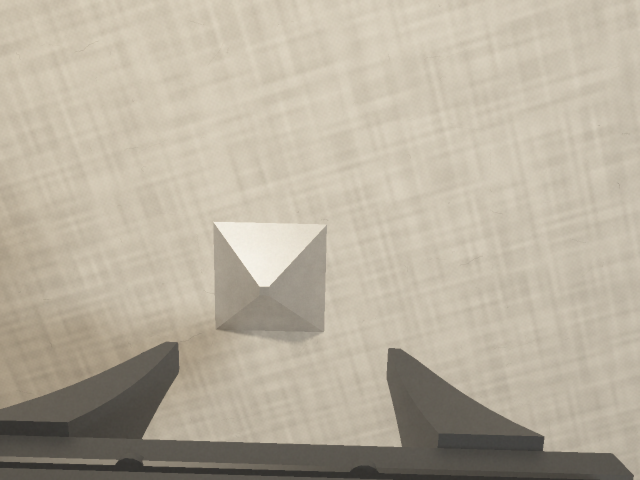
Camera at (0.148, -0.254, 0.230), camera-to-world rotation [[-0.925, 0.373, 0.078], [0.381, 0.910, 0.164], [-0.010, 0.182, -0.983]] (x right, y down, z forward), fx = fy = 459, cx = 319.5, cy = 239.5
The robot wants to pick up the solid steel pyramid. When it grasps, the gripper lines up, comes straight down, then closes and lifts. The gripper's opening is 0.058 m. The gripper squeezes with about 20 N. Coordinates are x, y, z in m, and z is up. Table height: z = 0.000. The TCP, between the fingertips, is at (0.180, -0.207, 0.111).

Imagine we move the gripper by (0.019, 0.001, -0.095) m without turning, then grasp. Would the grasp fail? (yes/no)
yes

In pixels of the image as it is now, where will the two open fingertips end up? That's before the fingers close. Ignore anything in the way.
(205, 287) and (324, 291)

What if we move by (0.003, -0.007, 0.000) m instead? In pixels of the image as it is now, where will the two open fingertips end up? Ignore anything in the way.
(157, 337) and (367, 343)

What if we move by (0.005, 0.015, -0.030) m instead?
(212, 361) and (378, 366)
